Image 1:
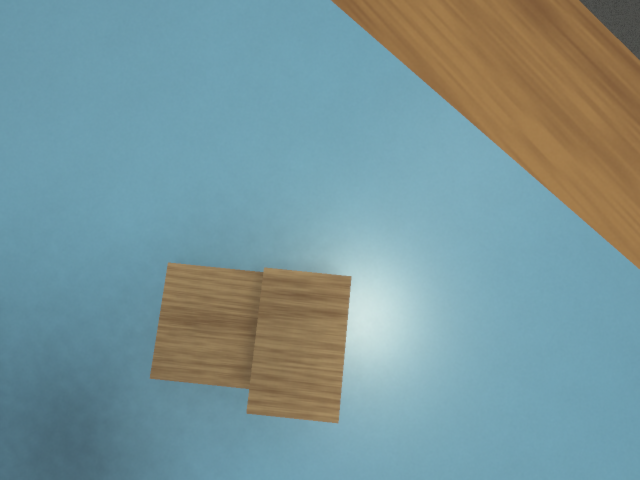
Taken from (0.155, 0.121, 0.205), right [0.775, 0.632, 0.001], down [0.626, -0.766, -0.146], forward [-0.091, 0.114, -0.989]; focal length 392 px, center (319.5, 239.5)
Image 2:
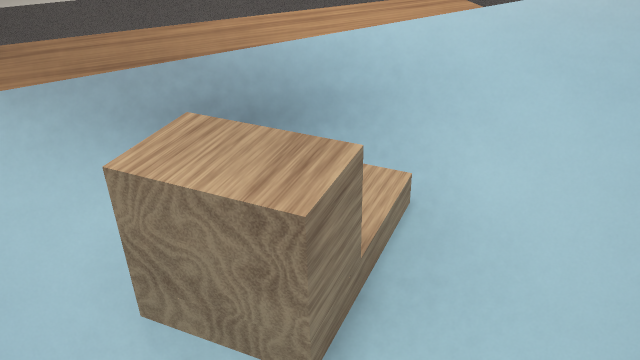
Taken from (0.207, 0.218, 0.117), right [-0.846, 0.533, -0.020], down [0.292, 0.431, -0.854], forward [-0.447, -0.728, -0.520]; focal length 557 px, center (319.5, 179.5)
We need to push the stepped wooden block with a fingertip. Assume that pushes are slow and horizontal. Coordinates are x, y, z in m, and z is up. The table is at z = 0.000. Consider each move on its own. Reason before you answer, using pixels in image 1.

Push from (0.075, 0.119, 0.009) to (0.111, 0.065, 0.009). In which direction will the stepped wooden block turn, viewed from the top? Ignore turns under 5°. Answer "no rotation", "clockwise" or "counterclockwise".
Center of mass: (276, 332)
Path: (194, 201) to (175, 329)
Looking along the push, its line passes 0.050 m right of the center of mass.
Pushing on the right turns it counterclockwise.
Answer: counterclockwise

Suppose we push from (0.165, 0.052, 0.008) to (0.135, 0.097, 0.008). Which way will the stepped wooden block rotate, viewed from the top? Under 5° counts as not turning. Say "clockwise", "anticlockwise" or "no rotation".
Center of mass: (276, 332)
Path: (242, 426) to (256, 309)
Looking along the push, its line passes 0.012 m left of the center of mass.
Pushing on the left turns it clockwise.
Answer: clockwise
